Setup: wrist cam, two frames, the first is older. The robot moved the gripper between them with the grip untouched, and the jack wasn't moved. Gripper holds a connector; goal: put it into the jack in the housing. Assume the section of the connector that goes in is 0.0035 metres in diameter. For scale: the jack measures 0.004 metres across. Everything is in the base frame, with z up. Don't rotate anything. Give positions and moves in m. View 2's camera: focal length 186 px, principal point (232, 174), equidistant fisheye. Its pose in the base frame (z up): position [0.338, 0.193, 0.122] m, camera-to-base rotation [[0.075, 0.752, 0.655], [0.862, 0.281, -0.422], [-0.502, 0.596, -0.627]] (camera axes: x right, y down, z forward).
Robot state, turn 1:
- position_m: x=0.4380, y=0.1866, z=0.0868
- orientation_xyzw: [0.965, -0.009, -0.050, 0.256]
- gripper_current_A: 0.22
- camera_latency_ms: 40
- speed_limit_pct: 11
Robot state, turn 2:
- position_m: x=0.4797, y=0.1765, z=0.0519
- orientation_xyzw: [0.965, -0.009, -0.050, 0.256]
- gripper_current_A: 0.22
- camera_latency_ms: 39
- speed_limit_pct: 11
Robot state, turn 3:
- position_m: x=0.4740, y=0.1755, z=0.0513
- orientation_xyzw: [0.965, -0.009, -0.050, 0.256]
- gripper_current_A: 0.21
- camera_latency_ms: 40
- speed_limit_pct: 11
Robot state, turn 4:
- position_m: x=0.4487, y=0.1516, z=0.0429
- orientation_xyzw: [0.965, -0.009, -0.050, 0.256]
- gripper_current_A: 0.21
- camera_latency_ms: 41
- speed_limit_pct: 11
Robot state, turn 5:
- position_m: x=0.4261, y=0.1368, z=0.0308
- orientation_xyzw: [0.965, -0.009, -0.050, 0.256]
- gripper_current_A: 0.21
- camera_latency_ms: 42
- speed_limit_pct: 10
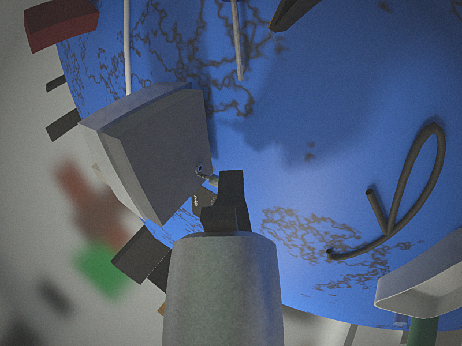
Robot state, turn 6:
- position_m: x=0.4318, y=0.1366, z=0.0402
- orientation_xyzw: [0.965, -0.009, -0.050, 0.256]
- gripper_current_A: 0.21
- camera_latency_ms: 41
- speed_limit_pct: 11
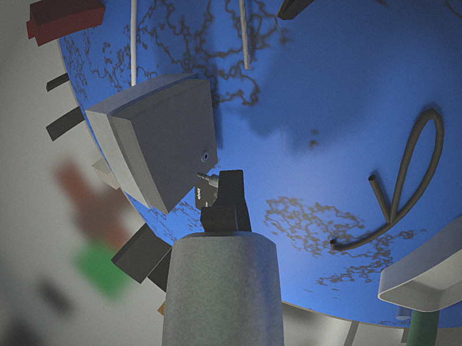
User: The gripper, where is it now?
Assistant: x=0.4318, y=0.1366, z=0.0402
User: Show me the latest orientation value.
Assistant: [0.965, -0.009, -0.050, 0.256]
